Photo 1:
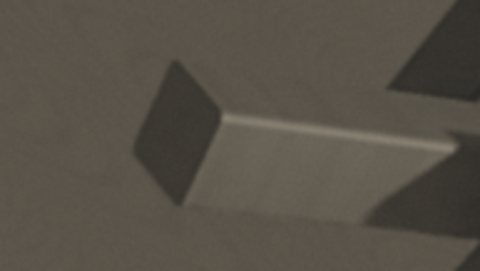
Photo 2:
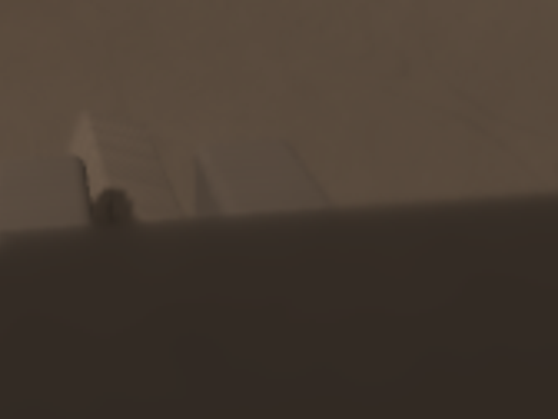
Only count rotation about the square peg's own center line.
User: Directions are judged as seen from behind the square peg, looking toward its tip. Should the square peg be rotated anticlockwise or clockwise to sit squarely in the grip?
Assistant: Anticlockwise

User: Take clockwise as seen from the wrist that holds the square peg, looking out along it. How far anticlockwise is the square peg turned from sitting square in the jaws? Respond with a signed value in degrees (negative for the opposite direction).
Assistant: -20

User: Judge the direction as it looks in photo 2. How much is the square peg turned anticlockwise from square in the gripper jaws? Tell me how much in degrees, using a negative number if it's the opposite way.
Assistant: -20

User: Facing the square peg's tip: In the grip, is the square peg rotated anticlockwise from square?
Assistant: Yes
